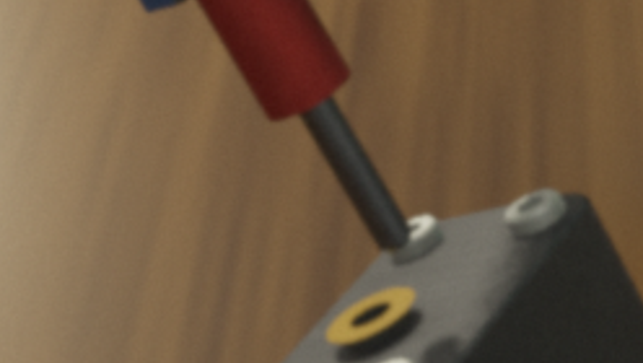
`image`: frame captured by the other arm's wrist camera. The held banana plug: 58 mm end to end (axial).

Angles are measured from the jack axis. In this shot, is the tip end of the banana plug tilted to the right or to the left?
It's tilted to the right.

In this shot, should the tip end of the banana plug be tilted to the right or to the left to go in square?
It should be tilted to the left.

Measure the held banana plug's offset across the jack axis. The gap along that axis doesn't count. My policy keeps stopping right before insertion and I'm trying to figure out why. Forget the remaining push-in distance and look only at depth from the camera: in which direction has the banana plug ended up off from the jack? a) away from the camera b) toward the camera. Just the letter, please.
b

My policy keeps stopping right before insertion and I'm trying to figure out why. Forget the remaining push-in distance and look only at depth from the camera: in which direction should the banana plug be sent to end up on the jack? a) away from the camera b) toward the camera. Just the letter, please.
a

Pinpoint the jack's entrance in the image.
(370, 315)

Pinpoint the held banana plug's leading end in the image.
(398, 244)

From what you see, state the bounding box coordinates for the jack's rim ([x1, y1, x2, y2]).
[349, 302, 391, 328]

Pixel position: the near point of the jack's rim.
(374, 322)

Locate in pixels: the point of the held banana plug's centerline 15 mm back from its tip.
(324, 120)

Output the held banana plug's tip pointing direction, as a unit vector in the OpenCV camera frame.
[0.51, 0.84, 0.18]

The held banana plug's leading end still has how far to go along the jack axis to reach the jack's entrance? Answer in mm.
6 mm

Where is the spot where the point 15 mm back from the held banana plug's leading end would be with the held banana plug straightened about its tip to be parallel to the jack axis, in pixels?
(328, 116)

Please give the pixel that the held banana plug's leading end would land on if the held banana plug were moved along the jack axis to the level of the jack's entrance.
(428, 298)
